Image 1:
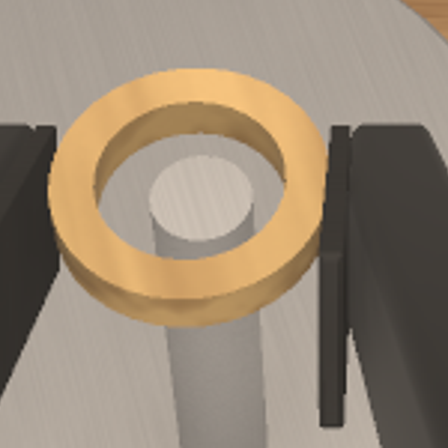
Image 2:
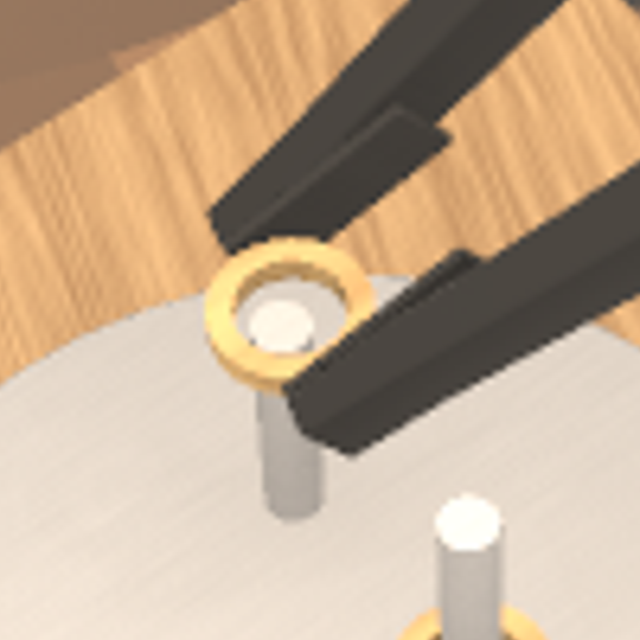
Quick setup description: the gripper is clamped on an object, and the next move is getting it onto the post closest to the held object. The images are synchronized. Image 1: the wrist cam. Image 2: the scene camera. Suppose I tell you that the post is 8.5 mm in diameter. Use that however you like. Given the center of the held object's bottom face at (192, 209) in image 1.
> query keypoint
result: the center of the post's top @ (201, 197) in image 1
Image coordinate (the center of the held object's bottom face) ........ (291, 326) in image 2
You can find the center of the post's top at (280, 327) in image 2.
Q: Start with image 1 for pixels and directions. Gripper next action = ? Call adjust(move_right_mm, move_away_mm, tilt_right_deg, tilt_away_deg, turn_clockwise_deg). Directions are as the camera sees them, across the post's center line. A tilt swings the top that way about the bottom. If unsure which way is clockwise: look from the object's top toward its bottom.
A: adjust(0.8, 1.2, 0, 0, 0)
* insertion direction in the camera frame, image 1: [-0.01, 0.68, 0.73]
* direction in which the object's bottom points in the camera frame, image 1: [-0.01, 0.68, 0.73]
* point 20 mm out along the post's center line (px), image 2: (273, 238)
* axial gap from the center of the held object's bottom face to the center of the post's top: 0 mm
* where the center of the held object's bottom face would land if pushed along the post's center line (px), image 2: (291, 327)
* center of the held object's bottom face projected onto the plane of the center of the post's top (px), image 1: (193, 210)
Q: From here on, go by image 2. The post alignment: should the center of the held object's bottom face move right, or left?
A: left
